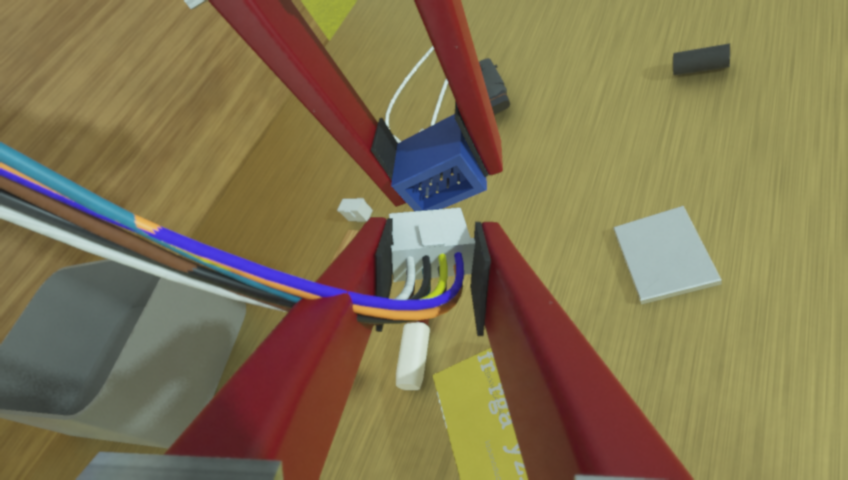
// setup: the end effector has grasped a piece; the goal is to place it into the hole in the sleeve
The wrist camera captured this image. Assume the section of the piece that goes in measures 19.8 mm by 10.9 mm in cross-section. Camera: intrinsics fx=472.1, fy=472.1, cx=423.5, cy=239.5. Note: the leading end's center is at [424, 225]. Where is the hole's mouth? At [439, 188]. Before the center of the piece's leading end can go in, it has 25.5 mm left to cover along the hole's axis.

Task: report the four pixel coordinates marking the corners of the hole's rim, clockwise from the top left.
[404, 189], [456, 165], [473, 188], [423, 210]

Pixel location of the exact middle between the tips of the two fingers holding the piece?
[432, 252]

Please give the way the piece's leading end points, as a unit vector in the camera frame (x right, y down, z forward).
[-0.15, -0.67, 0.73]

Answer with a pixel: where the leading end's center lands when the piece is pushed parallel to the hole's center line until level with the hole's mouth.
[429, 167]

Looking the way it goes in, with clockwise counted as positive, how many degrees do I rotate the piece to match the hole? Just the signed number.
-34

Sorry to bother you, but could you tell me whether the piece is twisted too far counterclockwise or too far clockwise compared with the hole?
Clockwise

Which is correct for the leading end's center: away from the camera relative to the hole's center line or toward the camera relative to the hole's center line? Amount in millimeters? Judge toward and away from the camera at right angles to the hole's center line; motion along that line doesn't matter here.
Toward, 8.8 mm

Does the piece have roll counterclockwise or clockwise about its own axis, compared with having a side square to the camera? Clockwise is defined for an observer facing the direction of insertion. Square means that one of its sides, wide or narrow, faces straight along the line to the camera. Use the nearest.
Clockwise

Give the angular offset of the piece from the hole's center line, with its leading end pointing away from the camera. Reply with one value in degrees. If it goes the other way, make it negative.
+6

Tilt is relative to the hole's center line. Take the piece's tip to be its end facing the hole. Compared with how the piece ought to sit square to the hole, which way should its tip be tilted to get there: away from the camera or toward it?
Toward it
